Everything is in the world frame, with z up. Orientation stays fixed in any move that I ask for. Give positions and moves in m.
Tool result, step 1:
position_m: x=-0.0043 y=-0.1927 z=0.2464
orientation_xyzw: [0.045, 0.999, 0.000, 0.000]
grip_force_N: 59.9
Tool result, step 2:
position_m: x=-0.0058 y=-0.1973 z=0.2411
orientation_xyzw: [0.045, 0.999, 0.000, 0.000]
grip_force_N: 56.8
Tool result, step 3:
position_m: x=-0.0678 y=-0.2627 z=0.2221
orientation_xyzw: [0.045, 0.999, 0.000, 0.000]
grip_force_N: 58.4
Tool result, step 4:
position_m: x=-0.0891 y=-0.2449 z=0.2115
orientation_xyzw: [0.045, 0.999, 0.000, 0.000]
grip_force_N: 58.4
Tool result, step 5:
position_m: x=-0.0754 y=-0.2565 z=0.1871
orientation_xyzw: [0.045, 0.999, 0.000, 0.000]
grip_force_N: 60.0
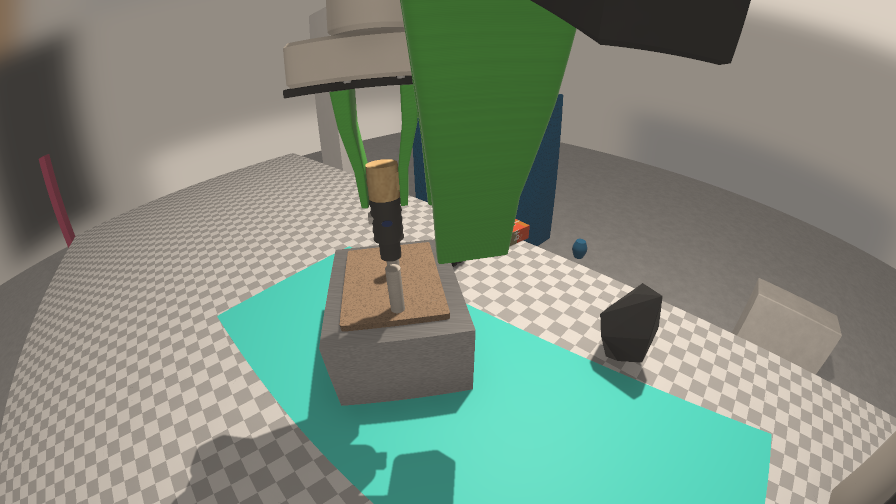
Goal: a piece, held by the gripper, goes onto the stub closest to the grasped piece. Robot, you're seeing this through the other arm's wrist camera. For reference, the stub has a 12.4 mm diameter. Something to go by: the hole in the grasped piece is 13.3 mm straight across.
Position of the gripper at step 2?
x=-0.0058 y=-0.1973 z=0.2411
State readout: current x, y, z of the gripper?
x=-0.0754 y=-0.2565 z=0.1871
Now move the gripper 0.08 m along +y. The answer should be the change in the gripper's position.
x=0.0000 y=0.0800 z=0.0000
